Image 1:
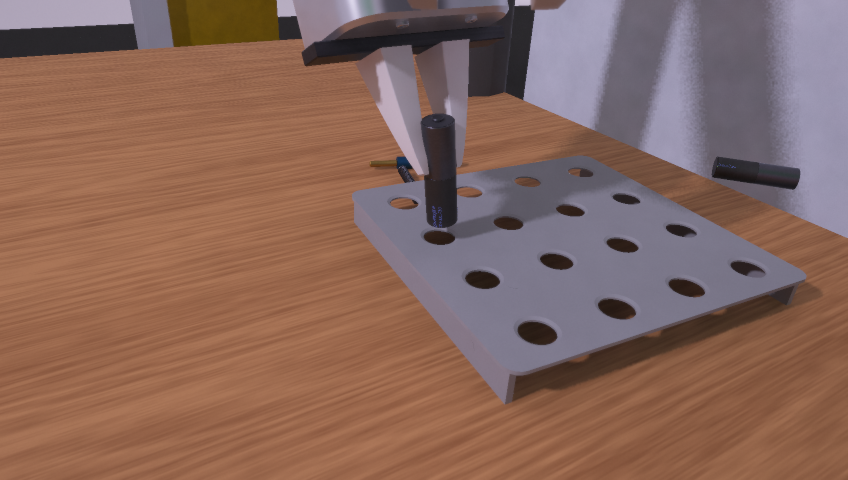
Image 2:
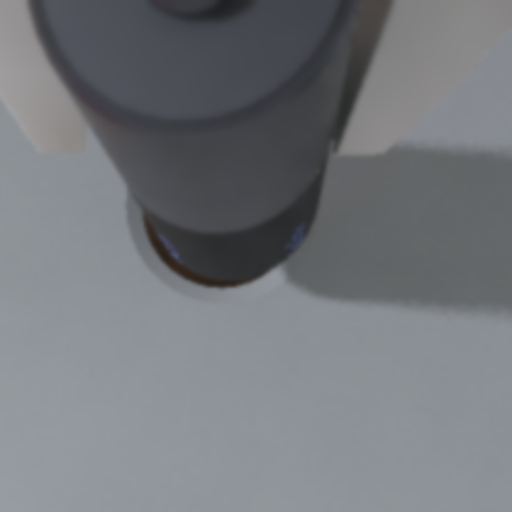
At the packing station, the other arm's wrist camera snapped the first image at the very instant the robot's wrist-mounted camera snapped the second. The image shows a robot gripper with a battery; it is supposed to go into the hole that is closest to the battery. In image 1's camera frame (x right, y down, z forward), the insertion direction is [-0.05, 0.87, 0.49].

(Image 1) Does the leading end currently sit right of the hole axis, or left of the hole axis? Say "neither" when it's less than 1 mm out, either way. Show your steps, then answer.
Leading end at (442, 219), hole at (439, 235)
Gap along the axis ≈ 8.9 mm
Pushed straight in, it lands at (440, 236)
Its miss has a component of 1.4 px right
Scale that way ≈ 2.12 px/mm
Offset = 1.4 / 2.12 = 0.7 mm
Answer: neither
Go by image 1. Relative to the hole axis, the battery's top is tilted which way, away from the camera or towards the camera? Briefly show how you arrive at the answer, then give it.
If it were straight, the battery would be seen about 63° from end-on
It's seen about 56° from end-on
Its top leans 63 - 56 = 7° towards the camera, so its leading end points away from the camera
Answer: towards
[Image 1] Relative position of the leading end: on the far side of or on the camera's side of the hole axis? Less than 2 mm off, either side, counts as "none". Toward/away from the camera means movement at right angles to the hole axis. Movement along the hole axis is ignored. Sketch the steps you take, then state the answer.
Image 1: leading end at (442, 219), hole at (439, 235)
Image 2: leading end at (233, 194), hole at (223, 204)
Let g be the gap along the axis, d the offset away from image 1's camera, and s the offset to the right in image 1
s ≈ 0.7 mm
In image 1 it looks 7.4 mm out along the axis: 0.88 g + 0.48 d = 7.4
In image 2 it looks 1.1 mm out along the axis: 0.24 g + 0.95 d - 0.22 s = 1.1
Solving: g = 8.9 mm, d = -0.9 mm
Answer: none
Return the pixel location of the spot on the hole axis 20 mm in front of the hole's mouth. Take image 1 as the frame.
(442, 197)
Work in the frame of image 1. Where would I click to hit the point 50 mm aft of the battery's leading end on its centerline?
(437, 120)
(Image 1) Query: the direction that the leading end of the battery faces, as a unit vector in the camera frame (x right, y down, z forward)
[0.05, 0.81, 0.59]
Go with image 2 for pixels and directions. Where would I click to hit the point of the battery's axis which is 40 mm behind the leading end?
(206, 37)
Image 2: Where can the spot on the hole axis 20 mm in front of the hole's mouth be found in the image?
(252, 143)
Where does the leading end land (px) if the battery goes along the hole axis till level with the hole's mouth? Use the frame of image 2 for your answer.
(222, 216)
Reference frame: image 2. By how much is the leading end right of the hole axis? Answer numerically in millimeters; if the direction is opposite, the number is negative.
-0.1
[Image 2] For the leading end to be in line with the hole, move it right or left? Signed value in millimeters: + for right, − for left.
0.1
